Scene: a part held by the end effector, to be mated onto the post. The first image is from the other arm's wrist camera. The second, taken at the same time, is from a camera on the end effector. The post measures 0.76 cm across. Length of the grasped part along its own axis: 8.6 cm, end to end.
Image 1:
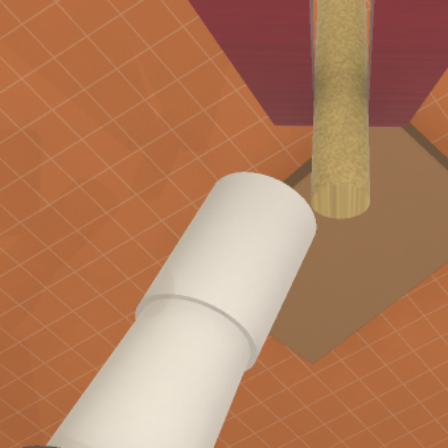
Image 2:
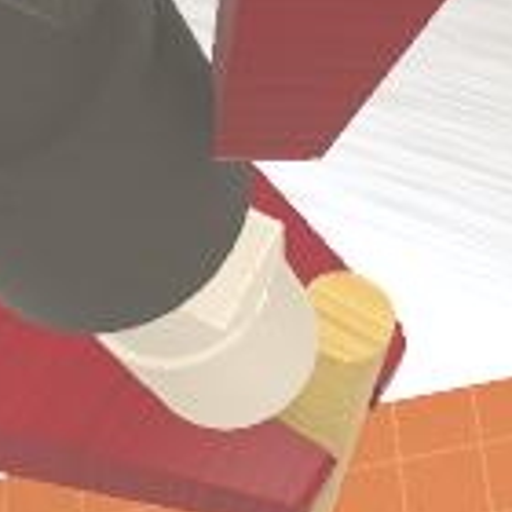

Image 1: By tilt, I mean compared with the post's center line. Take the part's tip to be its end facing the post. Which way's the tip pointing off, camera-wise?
Away from the camera.
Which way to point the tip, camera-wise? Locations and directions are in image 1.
Toward the camera.
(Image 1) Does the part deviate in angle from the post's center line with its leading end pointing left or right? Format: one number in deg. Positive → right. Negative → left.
18
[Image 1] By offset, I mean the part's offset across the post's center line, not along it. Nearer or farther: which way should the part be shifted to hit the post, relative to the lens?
Farther
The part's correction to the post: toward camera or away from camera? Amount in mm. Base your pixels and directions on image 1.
Away from camera, 5.0 mm.
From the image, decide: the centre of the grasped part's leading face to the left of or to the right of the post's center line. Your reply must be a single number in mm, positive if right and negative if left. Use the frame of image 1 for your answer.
-9.2
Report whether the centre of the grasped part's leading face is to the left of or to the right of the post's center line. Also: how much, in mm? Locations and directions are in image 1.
left, 9.2 mm
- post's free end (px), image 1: [340, 202]
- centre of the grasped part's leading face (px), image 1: [264, 211]
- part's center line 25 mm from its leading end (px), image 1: [164, 393]
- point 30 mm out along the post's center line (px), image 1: [338, 436]
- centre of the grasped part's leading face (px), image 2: [230, 341]
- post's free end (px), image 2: [345, 316]
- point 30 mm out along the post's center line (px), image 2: [408, 109]
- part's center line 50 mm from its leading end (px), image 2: [30, 98]
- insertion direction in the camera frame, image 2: [-0.10, 0.49, 0.86]
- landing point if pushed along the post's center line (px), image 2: [224, 370]
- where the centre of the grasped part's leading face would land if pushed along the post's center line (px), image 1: [267, 177]
